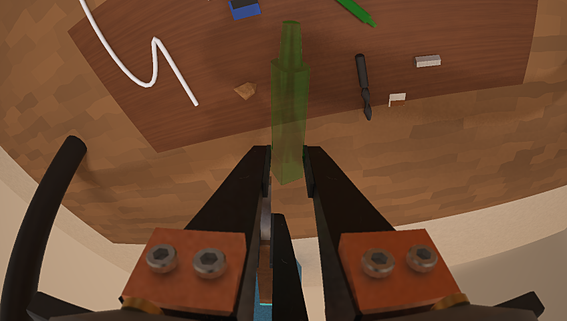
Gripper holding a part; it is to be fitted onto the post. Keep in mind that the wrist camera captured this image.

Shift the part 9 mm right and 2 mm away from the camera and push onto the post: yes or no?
No. That move goes the wrong way. Turn the part 28 deg clockwise, as seen from its rear end. Shift the part 9 mm left and 2 mm away from the camera. Then guide it straight on.

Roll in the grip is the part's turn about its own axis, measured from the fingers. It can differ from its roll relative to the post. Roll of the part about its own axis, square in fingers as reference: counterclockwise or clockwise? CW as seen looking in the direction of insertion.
Counterclockwise

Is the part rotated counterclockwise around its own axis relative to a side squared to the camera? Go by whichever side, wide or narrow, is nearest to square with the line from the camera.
Yes

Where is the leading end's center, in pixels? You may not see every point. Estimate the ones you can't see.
(286, 173)

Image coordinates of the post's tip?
(265, 179)

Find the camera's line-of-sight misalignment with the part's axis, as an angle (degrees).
44 deg

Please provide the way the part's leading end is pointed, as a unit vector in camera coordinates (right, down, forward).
[-0.02, 0.72, 0.69]

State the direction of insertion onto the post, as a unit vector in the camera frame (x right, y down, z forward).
[-0.04, 0.74, 0.67]

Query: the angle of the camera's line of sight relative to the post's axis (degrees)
44 deg

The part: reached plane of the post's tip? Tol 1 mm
No

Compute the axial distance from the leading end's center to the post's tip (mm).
6 mm

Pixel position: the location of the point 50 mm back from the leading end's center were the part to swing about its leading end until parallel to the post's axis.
(295, 50)

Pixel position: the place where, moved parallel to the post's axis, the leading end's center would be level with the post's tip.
(285, 183)
